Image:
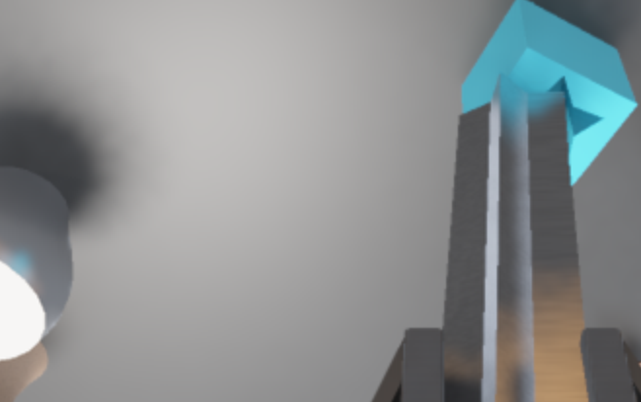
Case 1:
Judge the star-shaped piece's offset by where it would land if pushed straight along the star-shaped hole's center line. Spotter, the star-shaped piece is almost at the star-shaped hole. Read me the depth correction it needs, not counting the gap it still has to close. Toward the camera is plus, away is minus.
-6.2 mm
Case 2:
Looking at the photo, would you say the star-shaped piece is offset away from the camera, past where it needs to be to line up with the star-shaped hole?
No
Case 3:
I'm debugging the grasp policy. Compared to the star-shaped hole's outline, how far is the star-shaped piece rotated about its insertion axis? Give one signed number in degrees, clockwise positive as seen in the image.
-28°
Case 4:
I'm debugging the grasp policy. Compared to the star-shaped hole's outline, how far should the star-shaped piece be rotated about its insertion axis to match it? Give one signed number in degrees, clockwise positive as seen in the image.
28°
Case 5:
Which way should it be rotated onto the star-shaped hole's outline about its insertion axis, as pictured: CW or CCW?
CW
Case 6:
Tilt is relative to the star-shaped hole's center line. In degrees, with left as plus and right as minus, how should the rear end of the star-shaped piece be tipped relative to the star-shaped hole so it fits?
-4°
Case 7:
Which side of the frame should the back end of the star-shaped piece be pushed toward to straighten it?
Right
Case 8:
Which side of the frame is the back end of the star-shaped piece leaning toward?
Left
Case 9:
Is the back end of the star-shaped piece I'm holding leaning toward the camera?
No.
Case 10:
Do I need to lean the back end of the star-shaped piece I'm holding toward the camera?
Yes.
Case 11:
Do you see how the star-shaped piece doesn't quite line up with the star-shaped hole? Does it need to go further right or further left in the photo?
It needs to go further right.
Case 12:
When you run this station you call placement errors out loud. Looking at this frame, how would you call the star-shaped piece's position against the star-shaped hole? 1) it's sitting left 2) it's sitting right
1
